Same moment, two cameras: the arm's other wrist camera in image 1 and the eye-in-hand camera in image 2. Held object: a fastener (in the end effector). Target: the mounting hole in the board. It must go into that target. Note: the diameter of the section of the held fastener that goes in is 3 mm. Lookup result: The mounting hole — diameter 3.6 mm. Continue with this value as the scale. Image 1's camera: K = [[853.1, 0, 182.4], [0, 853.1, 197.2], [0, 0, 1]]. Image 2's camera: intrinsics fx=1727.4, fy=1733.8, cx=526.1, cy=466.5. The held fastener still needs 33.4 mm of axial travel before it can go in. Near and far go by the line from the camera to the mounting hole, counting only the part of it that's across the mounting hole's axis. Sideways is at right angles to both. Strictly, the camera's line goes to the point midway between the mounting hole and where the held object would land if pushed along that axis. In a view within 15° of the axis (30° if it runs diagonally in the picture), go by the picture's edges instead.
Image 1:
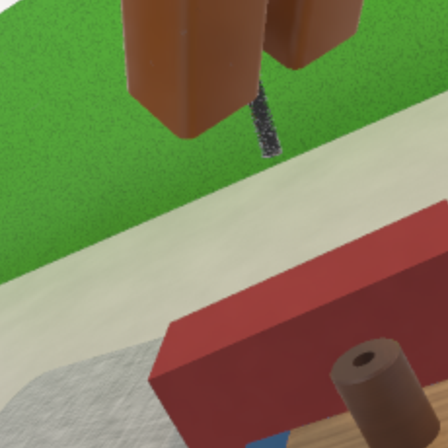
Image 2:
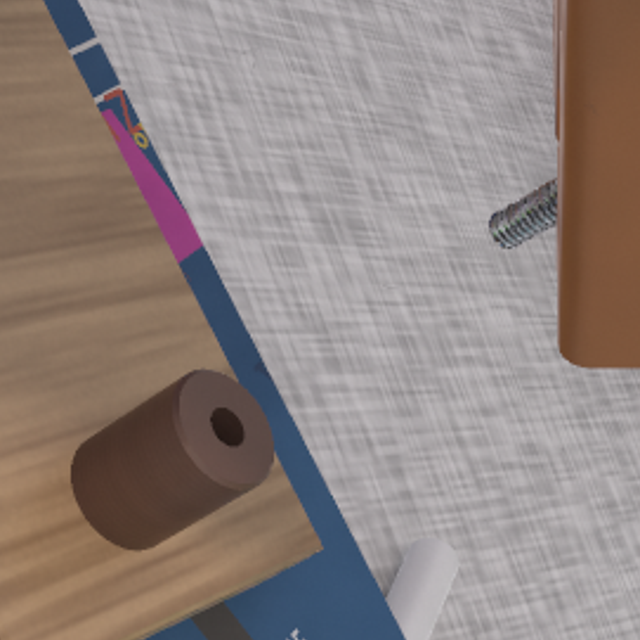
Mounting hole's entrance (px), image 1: (363, 359)
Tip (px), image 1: (272, 155)
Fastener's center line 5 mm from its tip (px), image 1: (262, 119)
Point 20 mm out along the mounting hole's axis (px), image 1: (300, 243)
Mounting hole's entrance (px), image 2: (227, 427)
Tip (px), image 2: (503, 231)
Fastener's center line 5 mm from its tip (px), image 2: (550, 205)
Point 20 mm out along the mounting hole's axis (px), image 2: (398, 321)
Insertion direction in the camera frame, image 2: [-0.75, 0.39, 0.53]
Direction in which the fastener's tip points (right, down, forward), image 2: [-0.67, 0.27, 0.69]
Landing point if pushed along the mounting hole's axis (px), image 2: (200, 422)
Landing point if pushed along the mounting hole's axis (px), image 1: (380, 356)
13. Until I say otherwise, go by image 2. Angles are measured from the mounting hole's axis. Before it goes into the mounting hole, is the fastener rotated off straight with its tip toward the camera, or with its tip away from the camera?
It's rotated with its tip away from the camera.
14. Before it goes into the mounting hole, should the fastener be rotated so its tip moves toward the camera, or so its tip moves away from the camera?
It should be rotated so its tip moves toward the camera.
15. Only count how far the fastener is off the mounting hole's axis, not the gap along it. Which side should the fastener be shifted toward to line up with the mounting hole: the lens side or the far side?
the far side
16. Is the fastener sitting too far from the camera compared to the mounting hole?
No
